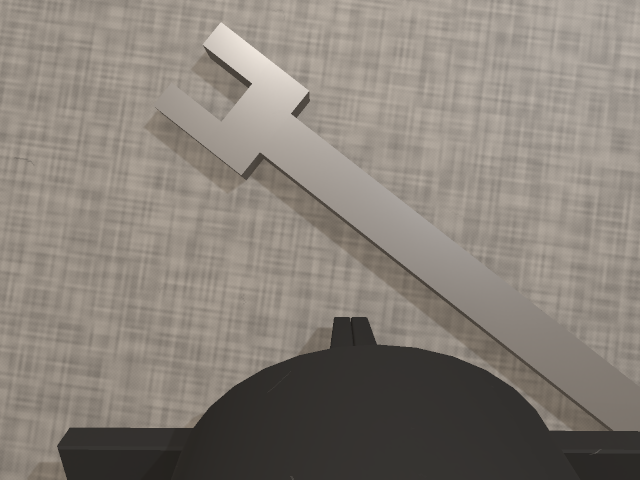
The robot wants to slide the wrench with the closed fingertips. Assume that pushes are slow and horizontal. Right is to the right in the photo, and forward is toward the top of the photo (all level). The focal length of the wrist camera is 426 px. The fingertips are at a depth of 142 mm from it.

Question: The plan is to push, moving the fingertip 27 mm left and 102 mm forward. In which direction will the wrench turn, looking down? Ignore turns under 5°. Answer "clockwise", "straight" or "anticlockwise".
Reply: clockwise

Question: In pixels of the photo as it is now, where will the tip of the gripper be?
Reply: [270, 42]

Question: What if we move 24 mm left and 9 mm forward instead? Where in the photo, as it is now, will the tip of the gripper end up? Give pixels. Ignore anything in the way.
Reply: [278, 316]
